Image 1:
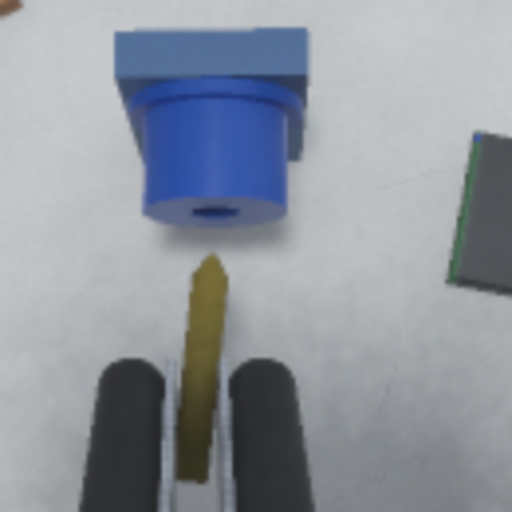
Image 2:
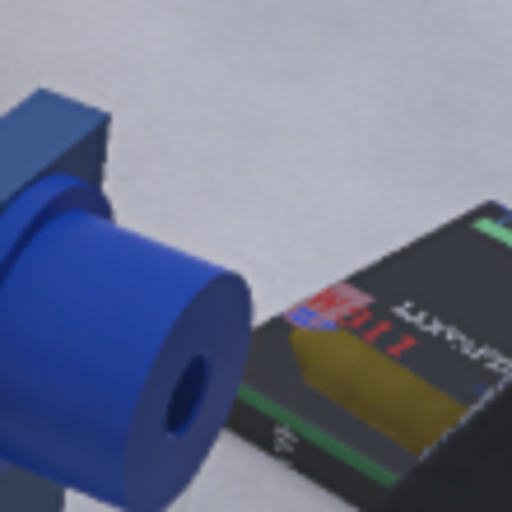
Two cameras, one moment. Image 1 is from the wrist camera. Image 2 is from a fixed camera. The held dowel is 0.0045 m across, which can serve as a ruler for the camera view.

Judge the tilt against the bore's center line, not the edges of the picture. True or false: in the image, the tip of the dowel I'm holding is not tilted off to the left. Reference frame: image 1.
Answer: True
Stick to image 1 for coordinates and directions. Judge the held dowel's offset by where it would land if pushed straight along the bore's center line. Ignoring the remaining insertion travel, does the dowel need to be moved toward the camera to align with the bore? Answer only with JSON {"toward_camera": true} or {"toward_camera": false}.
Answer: {"toward_camera": false}
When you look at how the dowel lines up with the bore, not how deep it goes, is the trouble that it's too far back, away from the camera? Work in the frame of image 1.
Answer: No
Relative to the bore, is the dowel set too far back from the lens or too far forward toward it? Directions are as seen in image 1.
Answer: Too far forward toward the lens, 8 mm.
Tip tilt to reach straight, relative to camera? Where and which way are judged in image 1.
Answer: 9° away from the camera.
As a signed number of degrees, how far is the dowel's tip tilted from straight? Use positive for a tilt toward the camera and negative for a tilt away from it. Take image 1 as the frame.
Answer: +9°
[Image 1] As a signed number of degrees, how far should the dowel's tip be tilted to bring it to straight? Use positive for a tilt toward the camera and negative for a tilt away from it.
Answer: -9°
